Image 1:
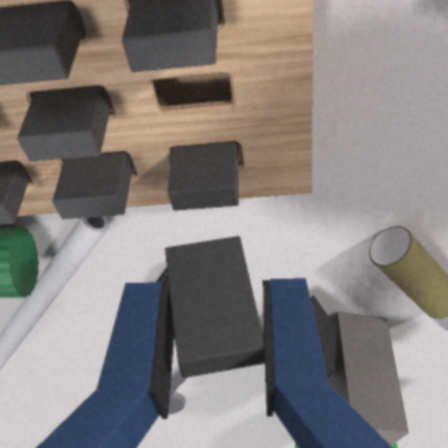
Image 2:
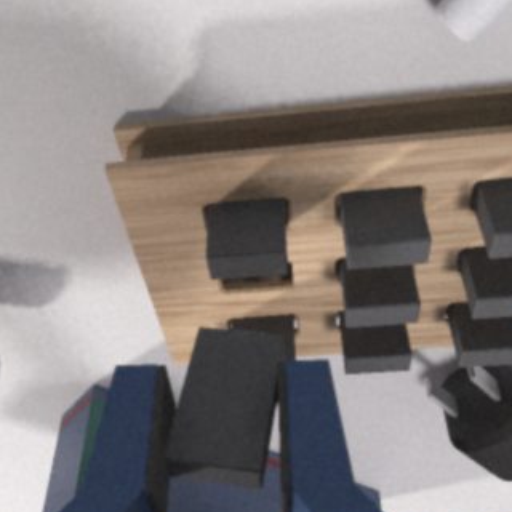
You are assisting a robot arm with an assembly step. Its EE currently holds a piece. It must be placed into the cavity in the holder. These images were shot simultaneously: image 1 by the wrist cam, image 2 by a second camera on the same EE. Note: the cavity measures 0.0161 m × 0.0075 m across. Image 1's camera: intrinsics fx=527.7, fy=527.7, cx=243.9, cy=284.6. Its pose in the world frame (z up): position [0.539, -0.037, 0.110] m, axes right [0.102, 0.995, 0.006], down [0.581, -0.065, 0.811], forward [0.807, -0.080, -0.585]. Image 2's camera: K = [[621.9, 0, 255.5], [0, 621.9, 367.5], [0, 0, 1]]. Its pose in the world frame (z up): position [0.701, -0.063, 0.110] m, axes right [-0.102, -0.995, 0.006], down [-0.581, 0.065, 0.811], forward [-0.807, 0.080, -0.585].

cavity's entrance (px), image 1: (192, 94)
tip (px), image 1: (203, 250)
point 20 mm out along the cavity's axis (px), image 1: (186, 159)
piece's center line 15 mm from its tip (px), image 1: (214, 312)
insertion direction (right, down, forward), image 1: [-0.01, -0.81, 0.58]
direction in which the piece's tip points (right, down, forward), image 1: [-0.17, -0.79, 0.59]
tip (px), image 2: (242, 340)
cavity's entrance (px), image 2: (256, 278)
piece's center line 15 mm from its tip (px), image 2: (226, 415)
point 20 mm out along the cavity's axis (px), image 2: (257, 351)
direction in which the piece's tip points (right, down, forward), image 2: [0.16, -0.81, 0.56]
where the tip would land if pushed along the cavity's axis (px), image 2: (243, 225)
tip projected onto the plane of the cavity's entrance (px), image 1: (208, 151)

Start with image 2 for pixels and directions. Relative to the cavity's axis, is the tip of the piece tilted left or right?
right

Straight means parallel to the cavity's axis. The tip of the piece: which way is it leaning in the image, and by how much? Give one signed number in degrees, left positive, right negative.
-9.7°

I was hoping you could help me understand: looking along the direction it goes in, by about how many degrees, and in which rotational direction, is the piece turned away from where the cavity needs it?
3.6° clockwise

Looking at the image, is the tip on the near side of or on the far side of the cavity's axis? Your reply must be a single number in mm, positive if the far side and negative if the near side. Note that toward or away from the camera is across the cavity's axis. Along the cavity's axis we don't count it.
-15.0
